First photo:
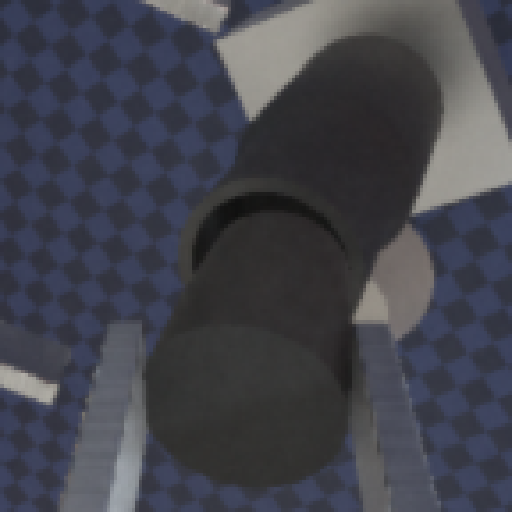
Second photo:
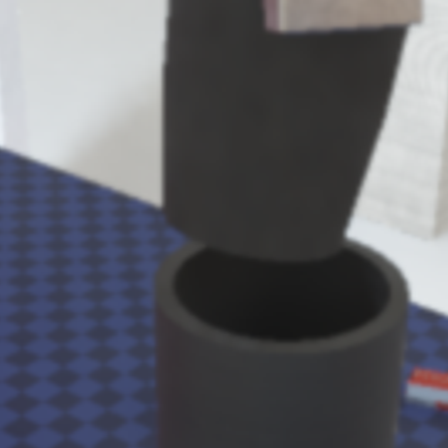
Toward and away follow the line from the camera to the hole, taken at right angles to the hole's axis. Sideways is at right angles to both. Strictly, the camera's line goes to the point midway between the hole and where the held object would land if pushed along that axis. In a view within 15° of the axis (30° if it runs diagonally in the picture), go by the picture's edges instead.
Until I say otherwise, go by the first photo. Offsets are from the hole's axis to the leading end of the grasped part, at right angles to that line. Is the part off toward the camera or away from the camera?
toward the camera
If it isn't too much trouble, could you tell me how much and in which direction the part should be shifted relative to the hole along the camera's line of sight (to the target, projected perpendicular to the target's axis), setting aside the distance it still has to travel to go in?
4.1 mm away from the camera
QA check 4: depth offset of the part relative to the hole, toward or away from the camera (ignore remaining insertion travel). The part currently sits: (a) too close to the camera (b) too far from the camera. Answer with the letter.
a
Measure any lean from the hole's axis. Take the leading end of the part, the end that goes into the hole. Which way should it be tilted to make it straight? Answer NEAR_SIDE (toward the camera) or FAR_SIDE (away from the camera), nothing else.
FAR_SIDE
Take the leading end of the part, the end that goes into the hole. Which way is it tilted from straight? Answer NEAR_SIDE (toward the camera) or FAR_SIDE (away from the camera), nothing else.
NEAR_SIDE
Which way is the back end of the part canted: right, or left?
It's canted right.
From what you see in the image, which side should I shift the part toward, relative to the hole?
The left
